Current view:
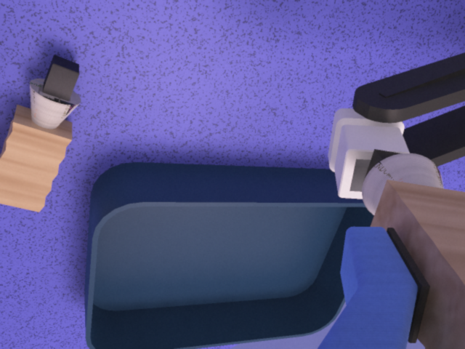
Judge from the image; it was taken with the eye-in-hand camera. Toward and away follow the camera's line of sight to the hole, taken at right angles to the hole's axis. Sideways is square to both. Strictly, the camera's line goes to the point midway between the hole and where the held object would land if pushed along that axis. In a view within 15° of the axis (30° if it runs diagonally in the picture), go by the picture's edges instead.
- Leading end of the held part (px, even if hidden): [385, 167]
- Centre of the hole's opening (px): [373, 176]
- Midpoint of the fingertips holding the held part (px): [448, 253]
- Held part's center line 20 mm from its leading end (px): [411, 200]
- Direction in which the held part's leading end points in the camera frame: [-0.01, -0.42, 0.91]
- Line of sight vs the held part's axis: 30.7°
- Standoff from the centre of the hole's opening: 1.8 mm
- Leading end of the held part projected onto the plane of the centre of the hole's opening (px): [384, 164]
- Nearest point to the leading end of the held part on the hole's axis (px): [374, 180]
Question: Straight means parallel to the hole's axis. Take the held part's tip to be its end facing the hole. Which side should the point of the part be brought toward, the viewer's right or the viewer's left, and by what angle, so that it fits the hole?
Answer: The viewer's right, 9.7°
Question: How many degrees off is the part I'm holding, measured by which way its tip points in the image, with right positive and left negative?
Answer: -9.7°
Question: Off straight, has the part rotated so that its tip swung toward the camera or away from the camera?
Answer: Away from the camera
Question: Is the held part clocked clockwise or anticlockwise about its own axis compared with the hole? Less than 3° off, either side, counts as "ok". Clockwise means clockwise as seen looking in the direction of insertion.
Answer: Clockwise
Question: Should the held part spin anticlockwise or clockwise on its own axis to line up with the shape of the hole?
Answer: Anticlockwise
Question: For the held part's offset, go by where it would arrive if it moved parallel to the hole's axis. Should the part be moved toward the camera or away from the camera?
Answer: away from the camera
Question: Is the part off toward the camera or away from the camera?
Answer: toward the camera
